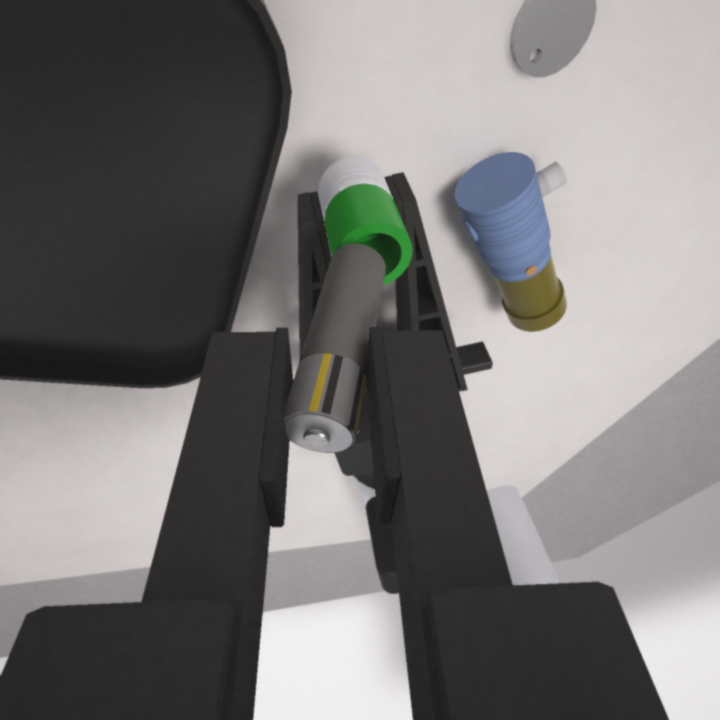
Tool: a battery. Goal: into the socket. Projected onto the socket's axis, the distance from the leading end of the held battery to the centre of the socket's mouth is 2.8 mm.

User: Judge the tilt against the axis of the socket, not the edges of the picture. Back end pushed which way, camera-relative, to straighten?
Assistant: Away from the camera.
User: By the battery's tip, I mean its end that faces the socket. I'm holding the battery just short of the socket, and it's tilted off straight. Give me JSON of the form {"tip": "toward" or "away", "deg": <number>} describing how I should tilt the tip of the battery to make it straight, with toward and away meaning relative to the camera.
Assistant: {"tip": "toward", "deg": 6.0}
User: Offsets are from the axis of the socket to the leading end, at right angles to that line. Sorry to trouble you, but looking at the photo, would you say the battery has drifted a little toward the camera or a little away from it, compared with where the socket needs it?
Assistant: toward
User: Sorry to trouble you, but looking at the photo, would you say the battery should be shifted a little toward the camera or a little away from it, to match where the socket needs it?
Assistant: away
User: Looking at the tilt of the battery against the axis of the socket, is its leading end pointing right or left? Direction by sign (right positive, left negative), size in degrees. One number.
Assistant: 17.7
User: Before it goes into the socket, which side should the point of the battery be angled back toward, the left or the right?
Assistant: It should be angled back toward the left.
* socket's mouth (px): (373, 257)
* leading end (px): (358, 266)
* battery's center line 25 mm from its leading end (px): (341, 336)
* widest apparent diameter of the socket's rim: 58 px
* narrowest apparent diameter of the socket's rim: 45 px
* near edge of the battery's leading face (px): (351, 242)
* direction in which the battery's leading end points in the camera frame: [0.15, -0.75, 0.64]
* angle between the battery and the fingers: 12.1°
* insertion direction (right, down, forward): [-0.17, -0.76, 0.62]
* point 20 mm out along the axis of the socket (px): (390, 311)
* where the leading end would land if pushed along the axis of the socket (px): (356, 259)
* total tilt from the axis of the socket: 18.7°
